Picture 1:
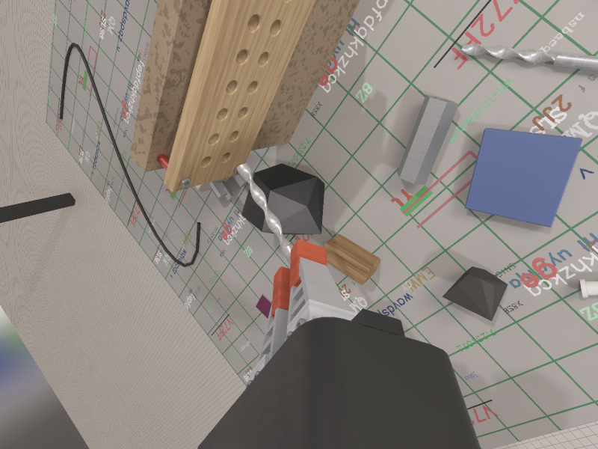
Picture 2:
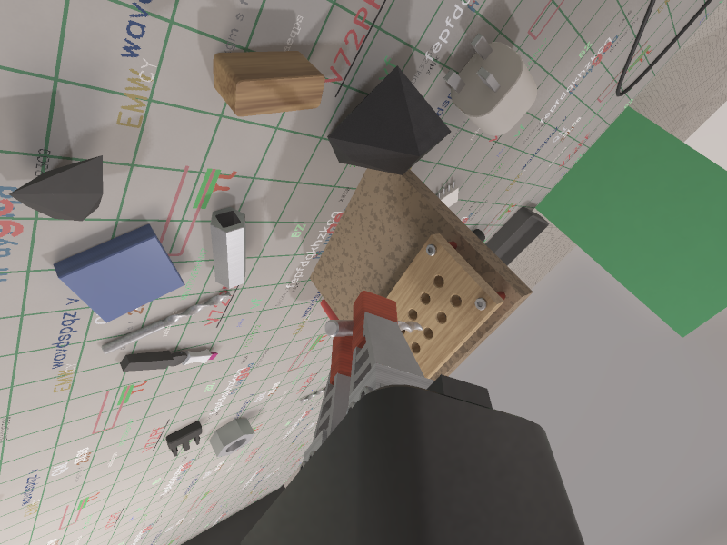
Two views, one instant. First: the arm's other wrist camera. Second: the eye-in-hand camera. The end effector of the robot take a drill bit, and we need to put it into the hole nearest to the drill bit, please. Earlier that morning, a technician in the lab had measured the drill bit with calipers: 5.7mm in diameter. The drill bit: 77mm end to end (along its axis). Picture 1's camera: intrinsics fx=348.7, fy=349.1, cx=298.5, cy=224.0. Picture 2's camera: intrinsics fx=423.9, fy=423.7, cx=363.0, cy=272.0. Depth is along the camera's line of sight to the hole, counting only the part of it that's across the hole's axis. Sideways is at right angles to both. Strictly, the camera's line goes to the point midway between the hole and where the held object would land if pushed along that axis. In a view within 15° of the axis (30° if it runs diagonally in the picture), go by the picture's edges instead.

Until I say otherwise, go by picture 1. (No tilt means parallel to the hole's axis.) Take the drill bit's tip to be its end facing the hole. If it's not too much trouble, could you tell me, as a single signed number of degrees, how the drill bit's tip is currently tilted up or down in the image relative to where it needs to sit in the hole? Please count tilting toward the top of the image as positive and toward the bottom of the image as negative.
+17.8°

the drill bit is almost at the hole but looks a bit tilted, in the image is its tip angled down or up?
its tip is angled up.

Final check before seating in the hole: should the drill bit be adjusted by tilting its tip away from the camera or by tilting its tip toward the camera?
It should be adjusted by tilting its tip 12.8° away from the camera.

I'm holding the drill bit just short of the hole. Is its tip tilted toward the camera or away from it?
Toward the camera.
